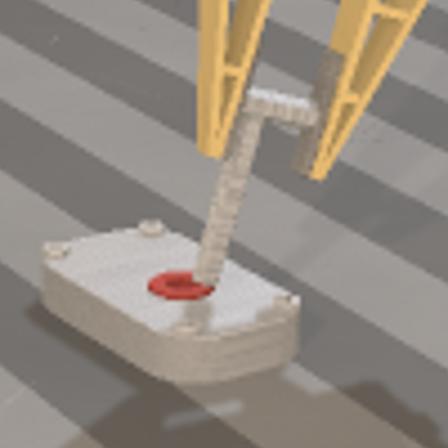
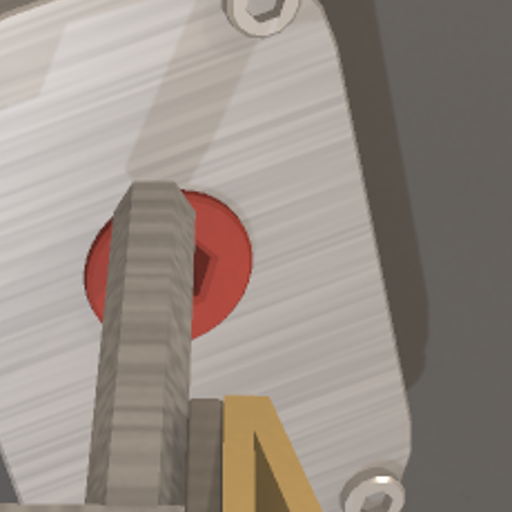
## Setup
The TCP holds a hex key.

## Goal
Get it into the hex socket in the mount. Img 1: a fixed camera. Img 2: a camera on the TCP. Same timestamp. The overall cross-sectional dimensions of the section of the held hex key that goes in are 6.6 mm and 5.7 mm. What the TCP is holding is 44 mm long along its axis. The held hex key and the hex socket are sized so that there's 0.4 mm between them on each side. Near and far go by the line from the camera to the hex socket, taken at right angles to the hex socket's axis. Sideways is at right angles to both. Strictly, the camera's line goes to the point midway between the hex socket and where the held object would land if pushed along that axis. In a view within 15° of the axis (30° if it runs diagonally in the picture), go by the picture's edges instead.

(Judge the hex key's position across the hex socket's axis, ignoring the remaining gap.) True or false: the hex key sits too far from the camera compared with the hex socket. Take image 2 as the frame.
False
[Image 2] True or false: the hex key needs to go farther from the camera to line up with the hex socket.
True
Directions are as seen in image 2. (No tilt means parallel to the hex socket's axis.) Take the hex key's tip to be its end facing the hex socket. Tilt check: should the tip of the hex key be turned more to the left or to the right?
left
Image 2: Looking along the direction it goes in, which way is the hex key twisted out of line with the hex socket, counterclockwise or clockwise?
It's twisted 13° clockwise out of line.
